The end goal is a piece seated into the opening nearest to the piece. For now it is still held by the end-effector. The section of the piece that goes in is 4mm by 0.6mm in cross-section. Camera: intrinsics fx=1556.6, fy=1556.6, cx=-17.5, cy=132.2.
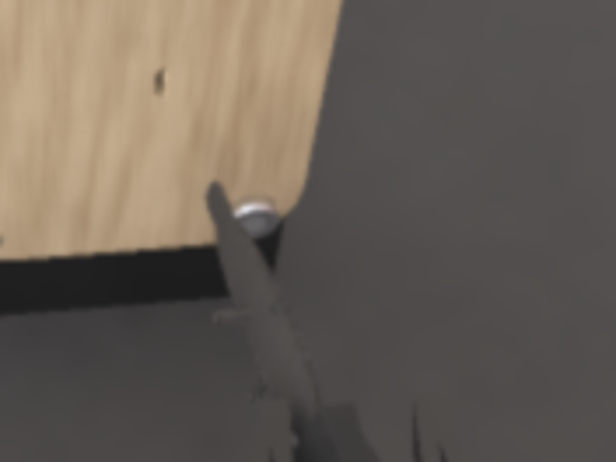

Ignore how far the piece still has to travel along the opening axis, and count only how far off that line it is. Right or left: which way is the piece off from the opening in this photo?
It's off to the right.
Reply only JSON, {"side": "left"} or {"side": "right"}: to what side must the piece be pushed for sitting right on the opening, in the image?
{"side": "left"}
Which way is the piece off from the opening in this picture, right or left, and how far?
Right, 3 mm
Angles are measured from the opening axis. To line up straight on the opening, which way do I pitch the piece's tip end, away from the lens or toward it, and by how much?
Away from the lens, 5°
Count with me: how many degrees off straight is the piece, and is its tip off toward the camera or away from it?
5 degrees, toward the camera.
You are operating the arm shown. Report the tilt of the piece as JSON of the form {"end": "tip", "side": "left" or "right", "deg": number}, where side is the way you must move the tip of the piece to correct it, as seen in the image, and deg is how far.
{"end": "tip", "side": "right", "deg": 9}
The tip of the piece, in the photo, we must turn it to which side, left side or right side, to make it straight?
right
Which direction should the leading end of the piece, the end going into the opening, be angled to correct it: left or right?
right
